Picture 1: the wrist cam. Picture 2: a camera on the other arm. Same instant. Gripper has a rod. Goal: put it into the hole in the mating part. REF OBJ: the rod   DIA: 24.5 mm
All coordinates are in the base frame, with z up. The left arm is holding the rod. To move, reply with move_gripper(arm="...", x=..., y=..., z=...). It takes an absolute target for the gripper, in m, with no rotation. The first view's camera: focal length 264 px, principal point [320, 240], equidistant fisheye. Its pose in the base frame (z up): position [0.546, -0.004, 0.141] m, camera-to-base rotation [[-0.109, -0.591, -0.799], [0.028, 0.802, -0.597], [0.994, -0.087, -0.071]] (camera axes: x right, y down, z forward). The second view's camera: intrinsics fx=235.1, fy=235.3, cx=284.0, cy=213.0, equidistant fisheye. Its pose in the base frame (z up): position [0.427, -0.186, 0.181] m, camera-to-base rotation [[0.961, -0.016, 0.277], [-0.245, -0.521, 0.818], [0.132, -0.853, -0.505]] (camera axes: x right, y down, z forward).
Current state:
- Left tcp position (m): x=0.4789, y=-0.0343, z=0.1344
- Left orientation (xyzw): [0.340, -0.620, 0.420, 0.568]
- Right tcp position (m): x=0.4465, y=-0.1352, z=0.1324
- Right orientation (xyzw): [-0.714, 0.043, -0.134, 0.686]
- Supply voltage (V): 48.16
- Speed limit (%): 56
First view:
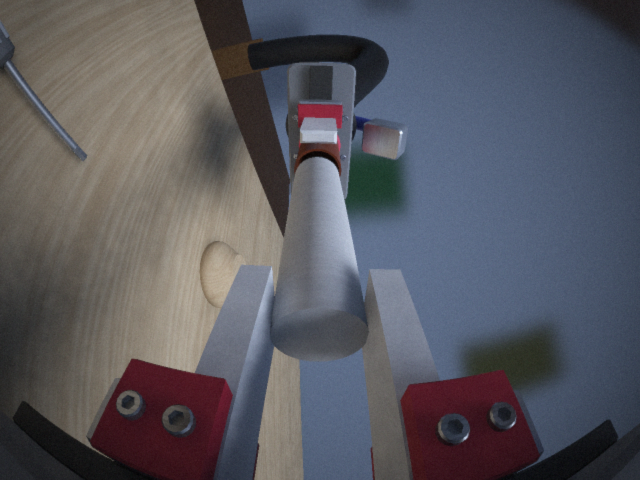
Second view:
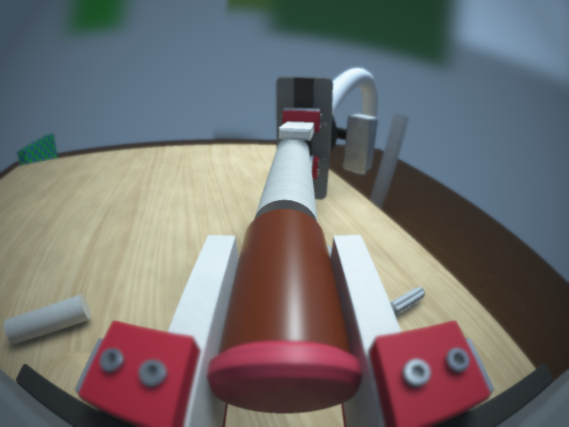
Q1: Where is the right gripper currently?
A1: x=0.4465, y=-0.1352, z=0.1324
